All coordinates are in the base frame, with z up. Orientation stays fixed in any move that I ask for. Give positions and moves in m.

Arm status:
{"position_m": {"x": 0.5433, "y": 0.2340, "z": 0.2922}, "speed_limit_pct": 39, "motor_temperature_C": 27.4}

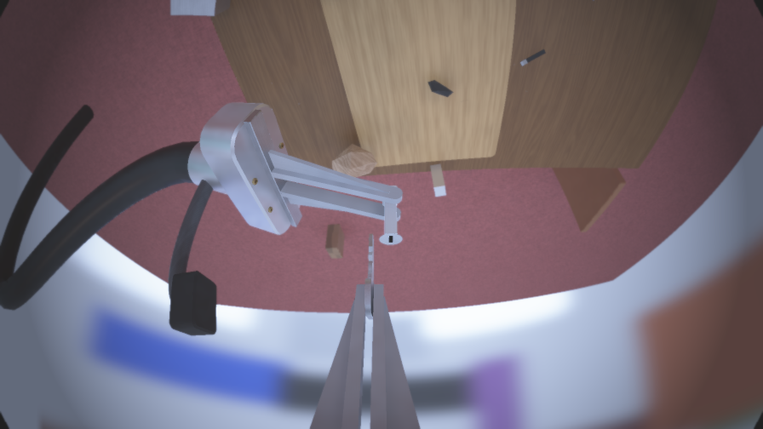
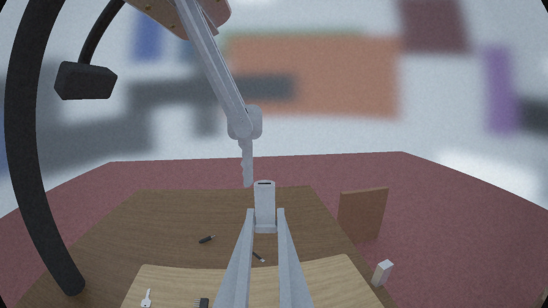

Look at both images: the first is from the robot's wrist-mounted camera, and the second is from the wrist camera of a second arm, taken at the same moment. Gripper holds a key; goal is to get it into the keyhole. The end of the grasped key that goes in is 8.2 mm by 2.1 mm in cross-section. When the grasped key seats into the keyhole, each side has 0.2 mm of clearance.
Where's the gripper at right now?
{"x": 0.5433, "y": 0.2340, "z": 0.2922}
